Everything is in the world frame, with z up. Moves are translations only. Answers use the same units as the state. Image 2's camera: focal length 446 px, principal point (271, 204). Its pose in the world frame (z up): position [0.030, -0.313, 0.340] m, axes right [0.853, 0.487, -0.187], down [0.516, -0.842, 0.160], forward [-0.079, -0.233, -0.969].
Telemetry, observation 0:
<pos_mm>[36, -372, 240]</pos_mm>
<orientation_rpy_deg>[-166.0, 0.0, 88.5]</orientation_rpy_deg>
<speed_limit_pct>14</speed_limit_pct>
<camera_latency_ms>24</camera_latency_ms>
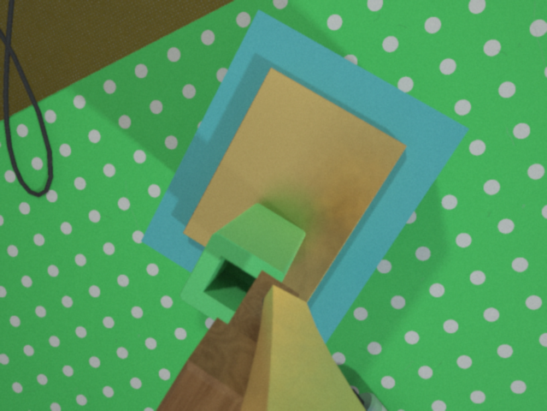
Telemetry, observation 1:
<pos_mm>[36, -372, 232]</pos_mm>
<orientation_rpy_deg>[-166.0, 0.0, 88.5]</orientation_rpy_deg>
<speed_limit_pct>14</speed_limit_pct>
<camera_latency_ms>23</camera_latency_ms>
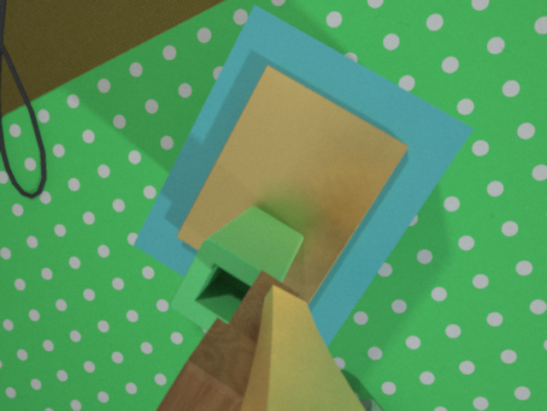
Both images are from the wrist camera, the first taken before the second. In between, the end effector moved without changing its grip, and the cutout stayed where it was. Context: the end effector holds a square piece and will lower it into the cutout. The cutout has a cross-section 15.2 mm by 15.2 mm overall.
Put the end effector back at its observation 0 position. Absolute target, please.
[36, -372, 240]

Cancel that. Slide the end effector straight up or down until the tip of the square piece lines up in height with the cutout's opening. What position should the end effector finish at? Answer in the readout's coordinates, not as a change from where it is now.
[36, -372, 228]
